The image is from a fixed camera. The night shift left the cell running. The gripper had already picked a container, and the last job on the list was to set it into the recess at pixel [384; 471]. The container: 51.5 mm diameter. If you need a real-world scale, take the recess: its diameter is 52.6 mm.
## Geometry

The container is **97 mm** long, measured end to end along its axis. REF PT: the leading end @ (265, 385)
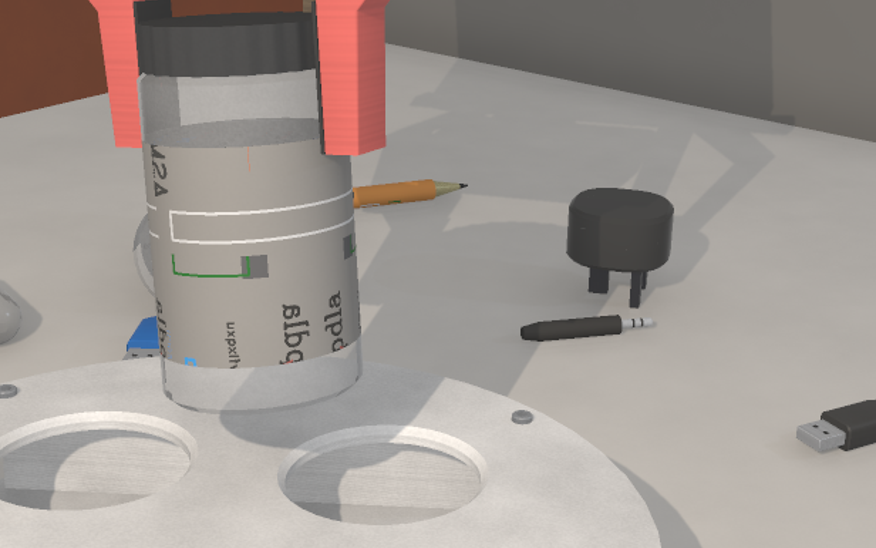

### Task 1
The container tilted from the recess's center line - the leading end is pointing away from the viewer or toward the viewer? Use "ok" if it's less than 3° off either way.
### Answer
toward

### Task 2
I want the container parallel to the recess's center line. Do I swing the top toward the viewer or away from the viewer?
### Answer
toward

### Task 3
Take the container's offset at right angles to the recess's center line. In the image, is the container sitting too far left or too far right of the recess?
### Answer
Left

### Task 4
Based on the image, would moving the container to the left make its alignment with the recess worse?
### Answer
Yes

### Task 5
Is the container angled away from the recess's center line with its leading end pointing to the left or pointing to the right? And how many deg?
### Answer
right, 4°

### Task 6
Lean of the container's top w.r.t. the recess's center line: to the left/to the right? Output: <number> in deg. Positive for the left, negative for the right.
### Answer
4
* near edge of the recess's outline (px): (387, 520)
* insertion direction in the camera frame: [-0.07, 0.95, 0.29]
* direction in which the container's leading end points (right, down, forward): [0.03, 0.98, 0.18]
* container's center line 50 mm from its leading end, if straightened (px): (264, 206)
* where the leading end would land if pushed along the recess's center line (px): (265, 468)
